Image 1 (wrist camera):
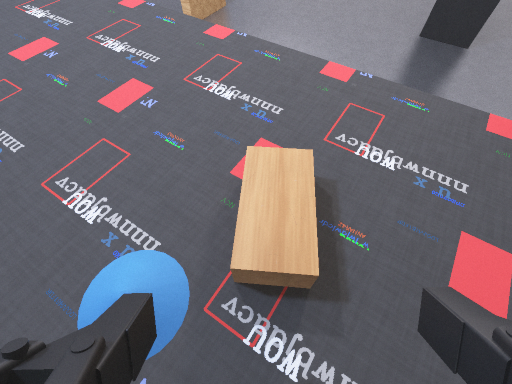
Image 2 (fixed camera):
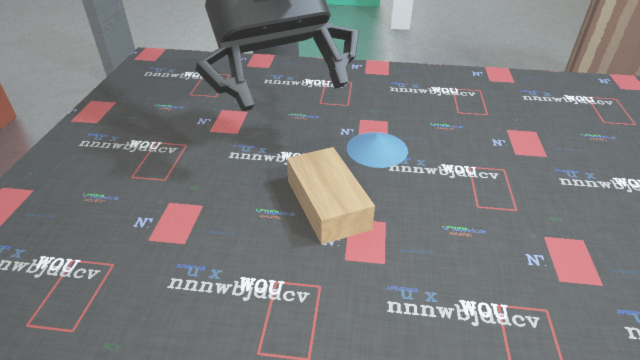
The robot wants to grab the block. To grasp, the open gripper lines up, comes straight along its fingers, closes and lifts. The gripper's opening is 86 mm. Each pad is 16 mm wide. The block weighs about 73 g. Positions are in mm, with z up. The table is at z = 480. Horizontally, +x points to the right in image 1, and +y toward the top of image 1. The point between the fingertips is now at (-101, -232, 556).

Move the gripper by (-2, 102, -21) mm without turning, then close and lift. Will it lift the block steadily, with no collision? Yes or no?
No

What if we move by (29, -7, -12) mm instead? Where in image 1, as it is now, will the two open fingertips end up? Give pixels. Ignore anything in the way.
(244, 342) and (490, 336)

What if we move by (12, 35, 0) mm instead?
(204, 219) and (420, 215)

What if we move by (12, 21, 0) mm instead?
(200, 252) and (433, 247)
